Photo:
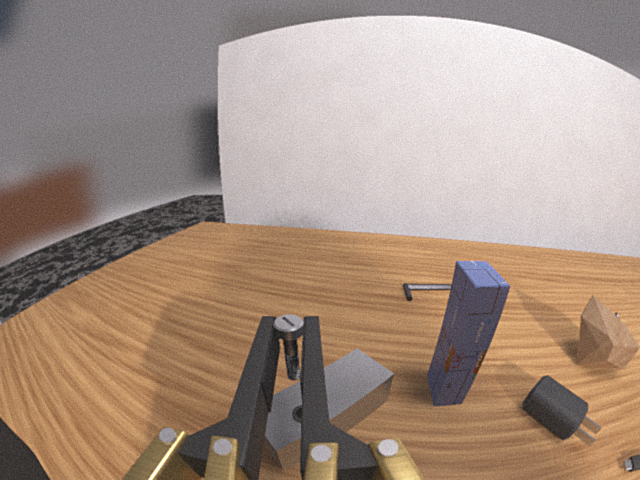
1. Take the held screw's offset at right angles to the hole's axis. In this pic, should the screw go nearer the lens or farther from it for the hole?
Nearer
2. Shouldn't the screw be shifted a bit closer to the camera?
Yes
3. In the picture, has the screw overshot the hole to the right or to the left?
It has overshot to the left.
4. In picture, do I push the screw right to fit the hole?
Yes
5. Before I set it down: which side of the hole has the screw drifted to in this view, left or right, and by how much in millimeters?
Left, 2 millimeters
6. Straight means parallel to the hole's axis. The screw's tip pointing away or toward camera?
toward
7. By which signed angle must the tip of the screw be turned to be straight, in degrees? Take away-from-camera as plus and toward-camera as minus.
+3°
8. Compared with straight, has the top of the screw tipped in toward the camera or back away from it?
It has tipped 3 degrees back away from the camera.
